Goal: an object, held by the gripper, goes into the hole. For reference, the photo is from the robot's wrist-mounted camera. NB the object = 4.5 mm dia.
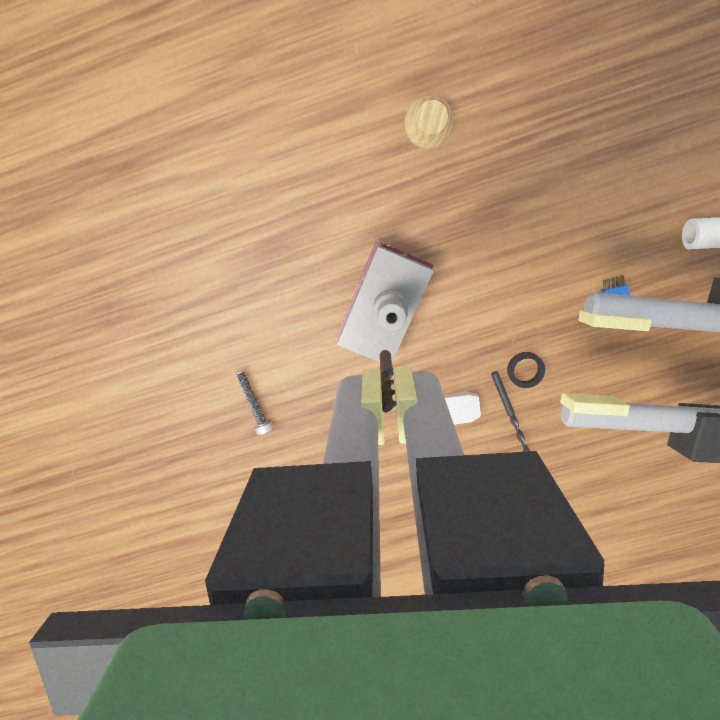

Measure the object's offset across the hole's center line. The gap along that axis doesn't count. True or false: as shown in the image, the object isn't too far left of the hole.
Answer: False
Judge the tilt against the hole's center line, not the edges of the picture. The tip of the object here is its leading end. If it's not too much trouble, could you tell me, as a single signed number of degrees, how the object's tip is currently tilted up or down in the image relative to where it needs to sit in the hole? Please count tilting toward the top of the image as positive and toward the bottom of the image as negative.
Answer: -2°
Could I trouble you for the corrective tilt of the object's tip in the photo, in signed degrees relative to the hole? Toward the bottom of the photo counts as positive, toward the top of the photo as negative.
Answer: -2°
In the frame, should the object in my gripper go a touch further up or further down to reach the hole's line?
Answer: up
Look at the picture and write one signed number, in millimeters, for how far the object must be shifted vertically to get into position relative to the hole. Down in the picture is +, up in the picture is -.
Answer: -7.5 mm
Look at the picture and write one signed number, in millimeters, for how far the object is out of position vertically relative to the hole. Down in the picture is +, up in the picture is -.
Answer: +7.5 mm
